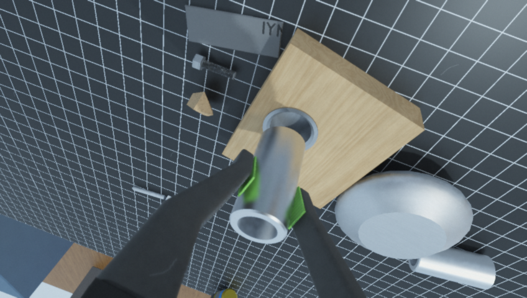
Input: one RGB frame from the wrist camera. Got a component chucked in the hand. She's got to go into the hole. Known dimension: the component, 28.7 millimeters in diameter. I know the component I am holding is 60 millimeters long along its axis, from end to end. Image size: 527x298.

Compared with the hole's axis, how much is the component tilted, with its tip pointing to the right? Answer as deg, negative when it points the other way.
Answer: -1
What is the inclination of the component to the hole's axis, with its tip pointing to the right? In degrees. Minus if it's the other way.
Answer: -1
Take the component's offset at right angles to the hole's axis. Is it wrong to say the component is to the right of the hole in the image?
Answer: Yes
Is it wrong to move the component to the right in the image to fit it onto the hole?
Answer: No
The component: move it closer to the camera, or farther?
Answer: Farther
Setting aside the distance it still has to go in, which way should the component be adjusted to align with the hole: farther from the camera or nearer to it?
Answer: Farther
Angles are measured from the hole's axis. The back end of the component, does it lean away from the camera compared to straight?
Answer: Yes
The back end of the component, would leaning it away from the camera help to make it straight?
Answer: No
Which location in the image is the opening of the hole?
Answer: [289, 131]
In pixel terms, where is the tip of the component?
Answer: [282, 144]
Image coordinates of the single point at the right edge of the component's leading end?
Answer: [304, 151]
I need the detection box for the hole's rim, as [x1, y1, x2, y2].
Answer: [269, 113, 311, 147]
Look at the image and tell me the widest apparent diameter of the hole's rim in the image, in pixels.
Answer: 43
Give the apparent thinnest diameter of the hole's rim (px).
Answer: 33
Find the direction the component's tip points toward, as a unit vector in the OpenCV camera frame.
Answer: [0.25, -0.68, 0.69]
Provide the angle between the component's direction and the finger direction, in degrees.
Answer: 28
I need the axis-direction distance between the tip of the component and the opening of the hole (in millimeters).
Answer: 19.7
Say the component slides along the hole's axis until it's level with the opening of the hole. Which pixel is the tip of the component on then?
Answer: [288, 125]
